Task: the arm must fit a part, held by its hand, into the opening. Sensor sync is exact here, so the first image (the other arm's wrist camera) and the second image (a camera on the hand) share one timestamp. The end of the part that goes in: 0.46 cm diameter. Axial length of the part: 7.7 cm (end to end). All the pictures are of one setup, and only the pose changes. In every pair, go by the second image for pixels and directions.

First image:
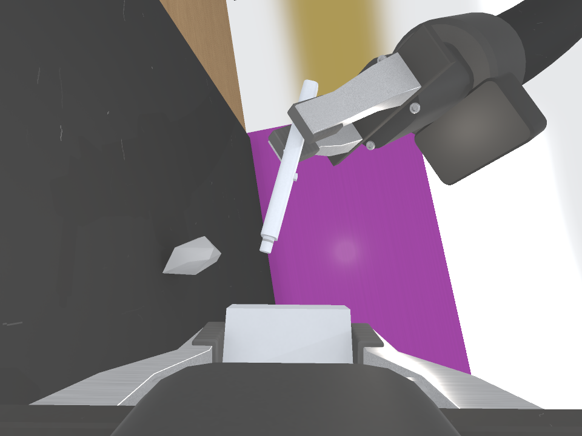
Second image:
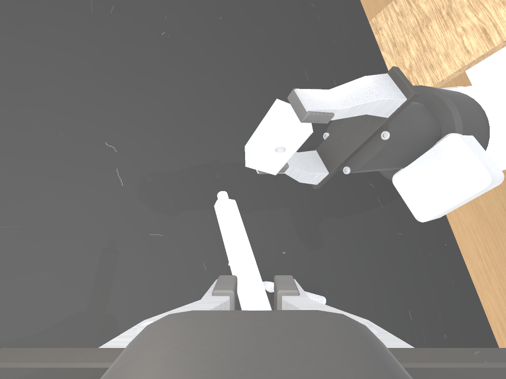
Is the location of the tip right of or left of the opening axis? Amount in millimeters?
Left, 28.0 mm
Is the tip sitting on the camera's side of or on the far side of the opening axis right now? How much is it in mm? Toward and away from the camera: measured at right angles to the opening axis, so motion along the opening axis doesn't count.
Camera's side, 2.1 mm
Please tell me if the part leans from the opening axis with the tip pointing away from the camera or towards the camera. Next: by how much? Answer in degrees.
Away, 9°
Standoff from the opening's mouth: 26.5 mm

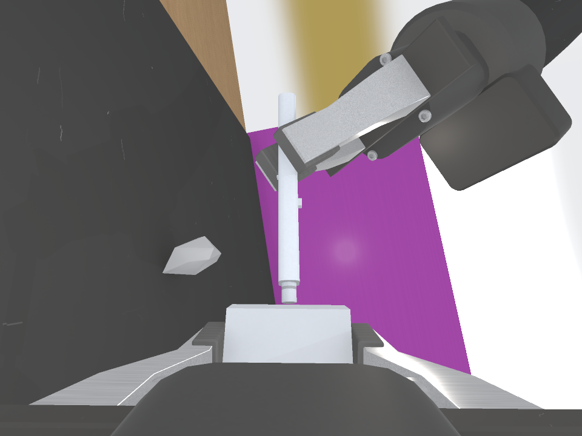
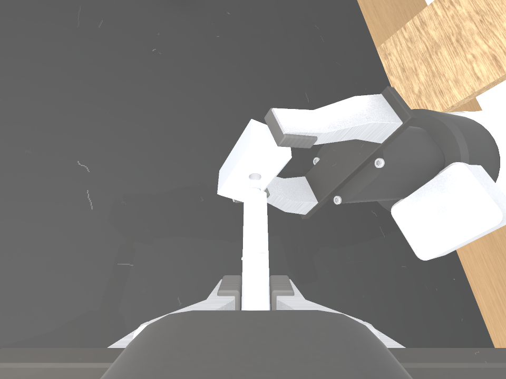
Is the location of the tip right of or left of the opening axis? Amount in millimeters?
Right, 0.1 mm
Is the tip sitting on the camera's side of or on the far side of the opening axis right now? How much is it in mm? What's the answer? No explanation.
Far side, 1.8 mm
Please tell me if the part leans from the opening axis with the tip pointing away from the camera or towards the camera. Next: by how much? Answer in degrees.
Towards, 1°
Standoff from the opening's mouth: 1.7 mm

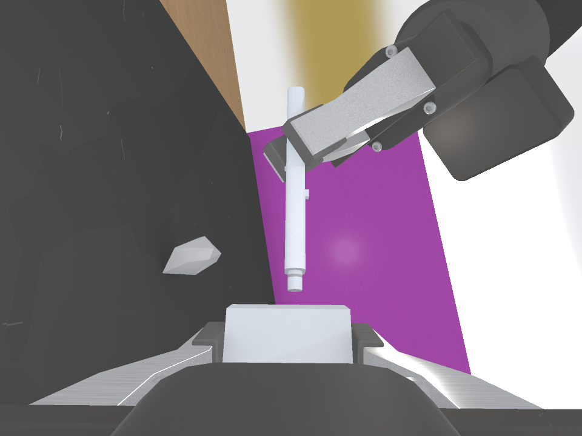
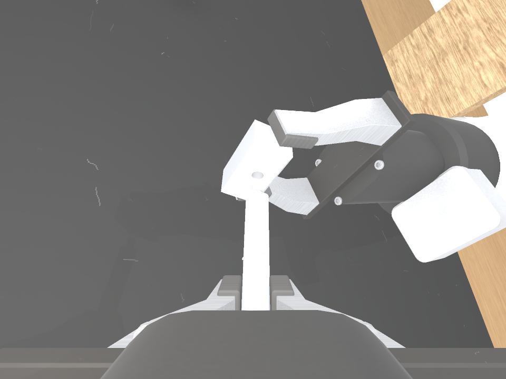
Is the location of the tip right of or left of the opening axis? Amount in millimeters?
0.0 mm
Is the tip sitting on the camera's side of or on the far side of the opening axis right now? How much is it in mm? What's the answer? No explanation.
Camera's side, 0.2 mm
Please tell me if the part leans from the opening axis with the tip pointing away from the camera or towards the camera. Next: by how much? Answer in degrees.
0°
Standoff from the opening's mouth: 5.8 mm

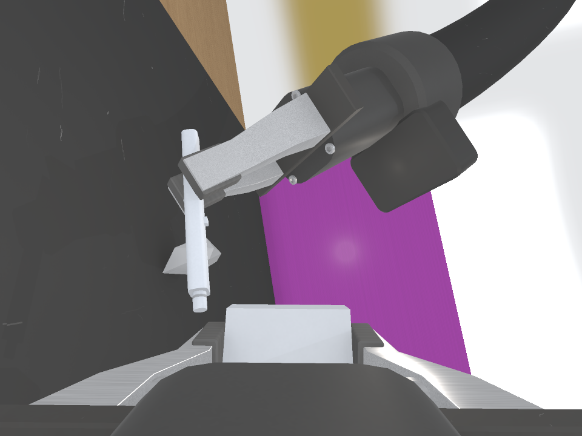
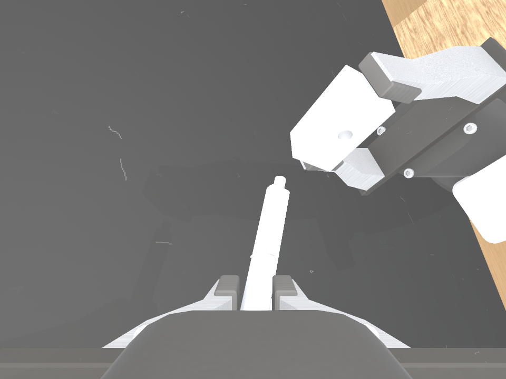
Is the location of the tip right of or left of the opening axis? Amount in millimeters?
Left, 26.7 mm
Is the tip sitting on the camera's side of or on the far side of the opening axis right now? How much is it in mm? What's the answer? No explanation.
Far side, 17.6 mm
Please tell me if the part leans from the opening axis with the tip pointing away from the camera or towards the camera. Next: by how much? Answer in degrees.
Towards, 3°
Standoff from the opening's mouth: 0.6 mm

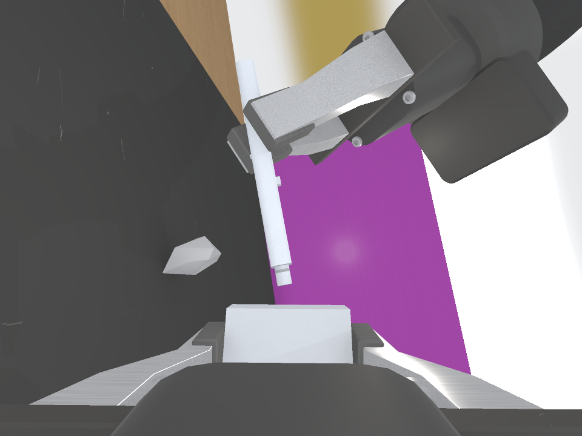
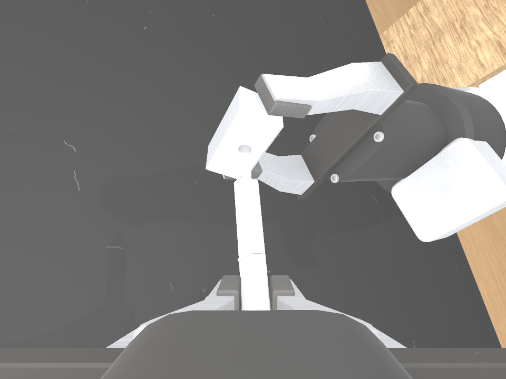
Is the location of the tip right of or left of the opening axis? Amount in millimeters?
Right, 0.2 mm
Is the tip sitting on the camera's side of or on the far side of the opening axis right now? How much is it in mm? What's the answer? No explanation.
Far side, 3.3 mm
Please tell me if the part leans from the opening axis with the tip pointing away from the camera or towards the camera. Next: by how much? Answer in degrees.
Towards, 15°
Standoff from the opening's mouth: 7.1 mm

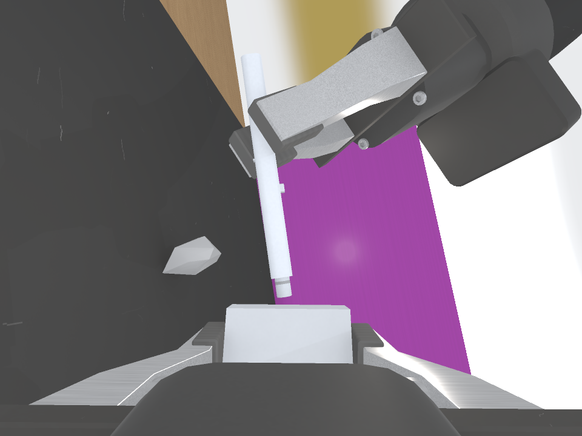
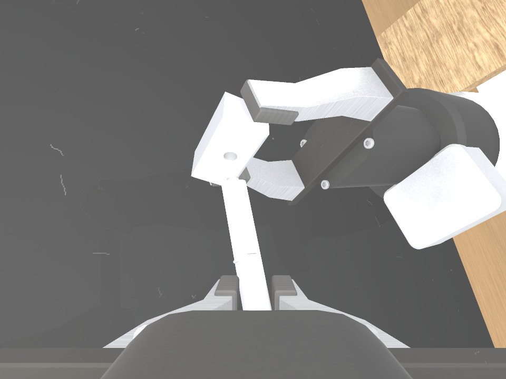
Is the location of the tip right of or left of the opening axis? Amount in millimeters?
Right, 0.5 mm
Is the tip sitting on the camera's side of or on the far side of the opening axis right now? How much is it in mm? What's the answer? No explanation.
Far side, 3.4 mm
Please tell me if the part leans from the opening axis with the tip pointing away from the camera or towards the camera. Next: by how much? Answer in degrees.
Towards, 15°
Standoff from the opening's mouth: 3.5 mm
